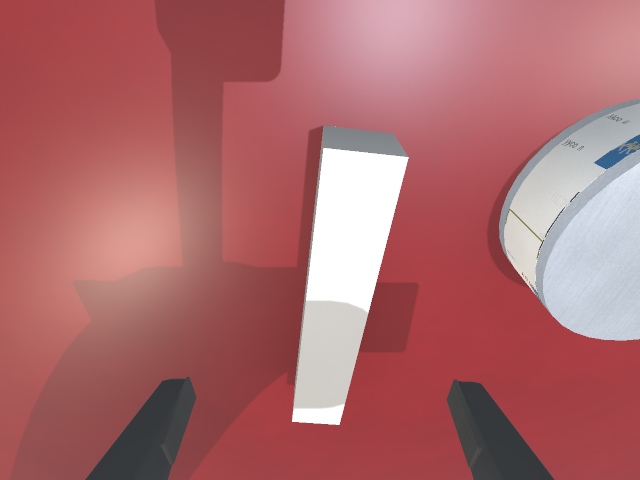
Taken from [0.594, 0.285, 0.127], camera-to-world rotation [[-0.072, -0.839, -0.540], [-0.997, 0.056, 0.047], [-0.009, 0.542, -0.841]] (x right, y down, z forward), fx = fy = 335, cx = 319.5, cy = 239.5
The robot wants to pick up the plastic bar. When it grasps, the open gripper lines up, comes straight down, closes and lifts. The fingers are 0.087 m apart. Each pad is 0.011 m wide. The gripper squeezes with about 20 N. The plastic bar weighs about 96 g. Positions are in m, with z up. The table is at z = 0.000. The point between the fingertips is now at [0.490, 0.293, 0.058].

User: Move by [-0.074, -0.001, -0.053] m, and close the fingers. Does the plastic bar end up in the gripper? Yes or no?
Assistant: Yes

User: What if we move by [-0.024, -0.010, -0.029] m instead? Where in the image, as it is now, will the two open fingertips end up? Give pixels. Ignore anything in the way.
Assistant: [251, 359] and [445, 360]

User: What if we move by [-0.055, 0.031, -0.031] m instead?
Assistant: [182, 398] and [353, 400]

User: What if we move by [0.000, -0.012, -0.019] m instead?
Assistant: [241, 340] and [466, 342]

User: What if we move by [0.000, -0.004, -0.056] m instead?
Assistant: [239, 280] and [421, 282]

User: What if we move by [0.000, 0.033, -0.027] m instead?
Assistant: [136, 330] and [347, 332]

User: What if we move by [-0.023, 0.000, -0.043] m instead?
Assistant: [235, 336] and [415, 337]

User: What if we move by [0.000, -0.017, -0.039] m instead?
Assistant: [261, 304] and [461, 306]

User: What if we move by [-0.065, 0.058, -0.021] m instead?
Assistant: [129, 430] and [301, 432]
